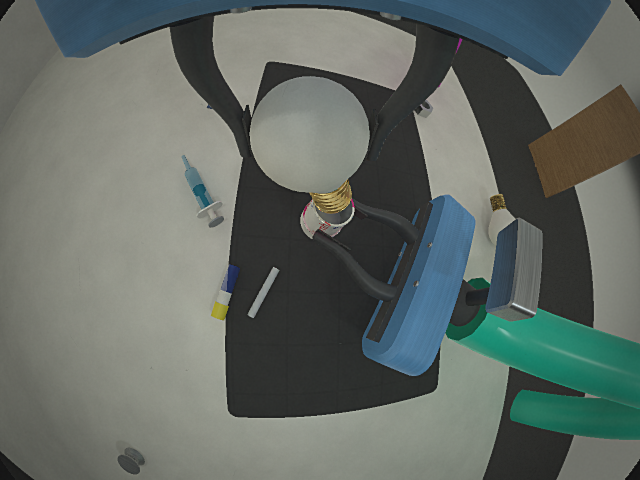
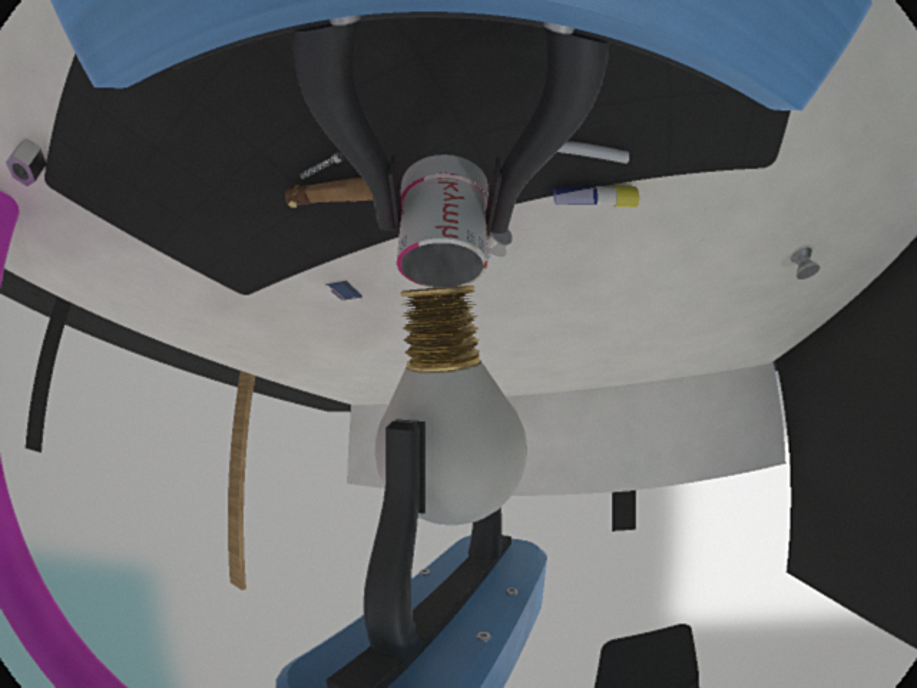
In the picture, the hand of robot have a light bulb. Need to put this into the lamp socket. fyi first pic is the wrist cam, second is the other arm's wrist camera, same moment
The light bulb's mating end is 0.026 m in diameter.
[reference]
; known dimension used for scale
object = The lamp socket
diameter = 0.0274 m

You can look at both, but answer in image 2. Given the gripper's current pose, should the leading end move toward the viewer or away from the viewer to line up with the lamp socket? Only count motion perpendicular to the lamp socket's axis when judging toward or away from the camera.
toward

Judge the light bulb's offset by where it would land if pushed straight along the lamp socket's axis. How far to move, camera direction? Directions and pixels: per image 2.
4 mm toward the camera.
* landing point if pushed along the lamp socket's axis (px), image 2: (437, 272)
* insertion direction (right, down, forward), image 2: [0.00, -0.94, 0.34]
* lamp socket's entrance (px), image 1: (334, 205)
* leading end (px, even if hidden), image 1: (333, 197)
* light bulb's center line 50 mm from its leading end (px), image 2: (449, 428)
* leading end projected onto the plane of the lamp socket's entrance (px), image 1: (330, 201)

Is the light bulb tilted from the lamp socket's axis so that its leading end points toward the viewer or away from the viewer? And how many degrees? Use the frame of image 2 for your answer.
toward, 28.7 deg

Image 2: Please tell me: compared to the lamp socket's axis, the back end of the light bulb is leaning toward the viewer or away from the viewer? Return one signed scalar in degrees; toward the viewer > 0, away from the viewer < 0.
-28.7
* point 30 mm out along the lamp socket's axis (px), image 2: (440, 353)
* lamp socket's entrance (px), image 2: (442, 267)

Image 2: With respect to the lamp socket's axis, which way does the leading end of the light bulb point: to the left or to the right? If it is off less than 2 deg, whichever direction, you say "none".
left
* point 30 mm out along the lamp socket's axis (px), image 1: (350, 187)

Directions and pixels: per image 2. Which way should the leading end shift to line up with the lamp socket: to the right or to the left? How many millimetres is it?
right, 1 mm

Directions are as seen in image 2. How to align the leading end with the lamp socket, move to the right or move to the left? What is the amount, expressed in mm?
right, 1 mm
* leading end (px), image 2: (437, 287)

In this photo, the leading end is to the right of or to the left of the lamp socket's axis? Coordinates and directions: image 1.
left

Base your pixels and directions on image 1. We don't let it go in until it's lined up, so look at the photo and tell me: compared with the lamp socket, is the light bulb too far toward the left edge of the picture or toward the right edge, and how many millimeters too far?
Toward the left edge, 3 mm
